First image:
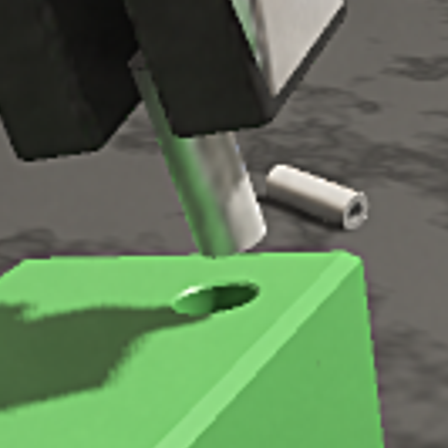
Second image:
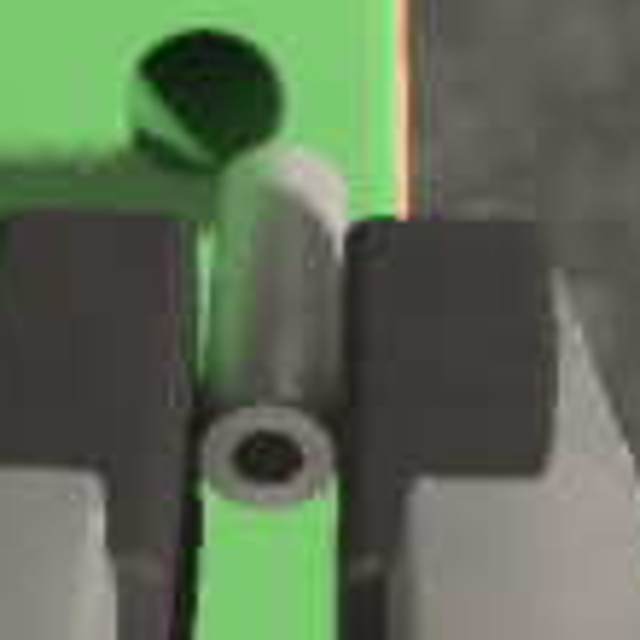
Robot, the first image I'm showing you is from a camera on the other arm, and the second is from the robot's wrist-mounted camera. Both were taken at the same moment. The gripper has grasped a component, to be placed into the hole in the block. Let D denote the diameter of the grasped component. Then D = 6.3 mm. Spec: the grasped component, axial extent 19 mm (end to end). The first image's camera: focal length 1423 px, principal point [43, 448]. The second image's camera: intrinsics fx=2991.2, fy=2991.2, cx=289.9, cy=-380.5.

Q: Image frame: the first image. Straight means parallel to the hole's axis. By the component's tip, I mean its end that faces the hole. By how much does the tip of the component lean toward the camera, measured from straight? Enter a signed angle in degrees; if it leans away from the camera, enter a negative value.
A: -9°
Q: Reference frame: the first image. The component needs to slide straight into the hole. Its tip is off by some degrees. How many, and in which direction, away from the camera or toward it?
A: 9 degrees, away from the camera.
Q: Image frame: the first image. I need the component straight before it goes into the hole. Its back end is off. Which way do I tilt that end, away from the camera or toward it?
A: Away from the camera.
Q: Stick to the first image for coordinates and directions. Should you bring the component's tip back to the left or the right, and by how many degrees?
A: The left, 10°
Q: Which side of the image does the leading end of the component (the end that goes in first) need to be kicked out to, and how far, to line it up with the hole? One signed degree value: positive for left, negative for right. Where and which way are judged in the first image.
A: 10°
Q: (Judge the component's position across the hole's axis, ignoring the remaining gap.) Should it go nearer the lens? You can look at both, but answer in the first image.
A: No
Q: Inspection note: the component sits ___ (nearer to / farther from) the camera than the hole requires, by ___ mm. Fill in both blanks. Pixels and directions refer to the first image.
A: Nearer to, 3.6 mm
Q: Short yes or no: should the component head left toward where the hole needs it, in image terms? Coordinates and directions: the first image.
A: Yes
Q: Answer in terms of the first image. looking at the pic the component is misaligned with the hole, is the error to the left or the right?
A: to the right
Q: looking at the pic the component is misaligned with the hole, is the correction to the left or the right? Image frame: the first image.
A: to the left
